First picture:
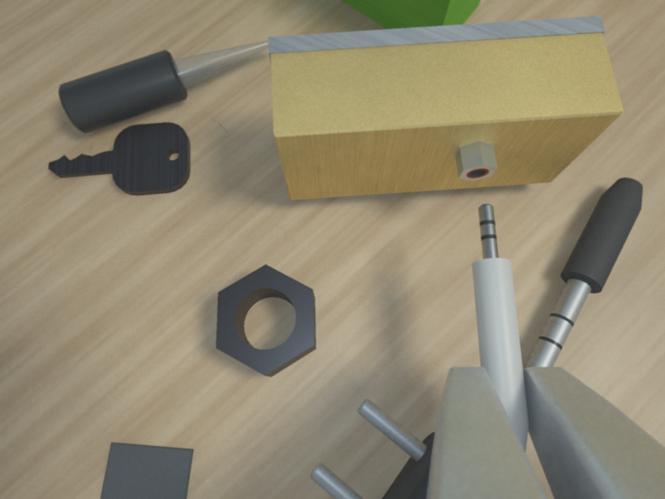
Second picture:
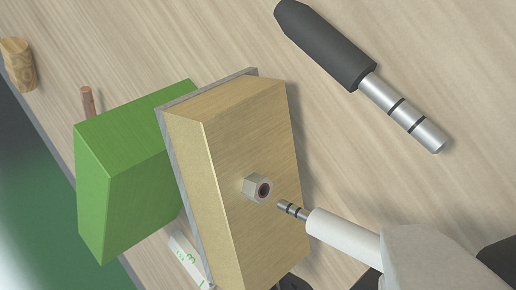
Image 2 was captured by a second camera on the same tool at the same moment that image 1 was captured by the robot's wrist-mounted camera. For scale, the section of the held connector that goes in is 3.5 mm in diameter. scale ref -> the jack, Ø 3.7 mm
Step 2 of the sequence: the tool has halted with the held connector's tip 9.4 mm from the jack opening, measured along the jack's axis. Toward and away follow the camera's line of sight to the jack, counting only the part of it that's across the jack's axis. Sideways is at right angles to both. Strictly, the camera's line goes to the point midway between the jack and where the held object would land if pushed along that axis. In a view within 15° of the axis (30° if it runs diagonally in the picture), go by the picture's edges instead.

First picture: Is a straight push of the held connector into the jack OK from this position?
No. Swing the held connector's back end 3.7° right, pivoting on its tip. Shift the held connector 0.5 mm left and 2.2 mm farther from the camera. Then slide it straight in.
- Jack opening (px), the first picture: (477, 173)
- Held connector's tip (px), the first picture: (485, 205)
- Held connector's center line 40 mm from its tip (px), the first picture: (502, 381)
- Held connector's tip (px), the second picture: (279, 203)
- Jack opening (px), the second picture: (263, 190)
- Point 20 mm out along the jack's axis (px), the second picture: (310, 209)
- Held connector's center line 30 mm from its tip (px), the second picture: (361, 244)
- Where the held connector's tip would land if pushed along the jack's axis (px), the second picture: (259, 194)
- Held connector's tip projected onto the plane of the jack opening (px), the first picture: (479, 169)

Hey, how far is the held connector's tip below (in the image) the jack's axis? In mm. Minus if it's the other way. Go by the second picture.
1.8

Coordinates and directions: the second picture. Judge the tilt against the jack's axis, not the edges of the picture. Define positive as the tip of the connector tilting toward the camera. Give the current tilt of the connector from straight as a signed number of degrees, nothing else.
2.9

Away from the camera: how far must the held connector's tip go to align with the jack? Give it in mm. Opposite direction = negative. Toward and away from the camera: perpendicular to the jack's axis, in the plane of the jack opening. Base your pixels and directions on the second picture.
1.4

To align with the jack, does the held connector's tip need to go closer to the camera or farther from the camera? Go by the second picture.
Farther
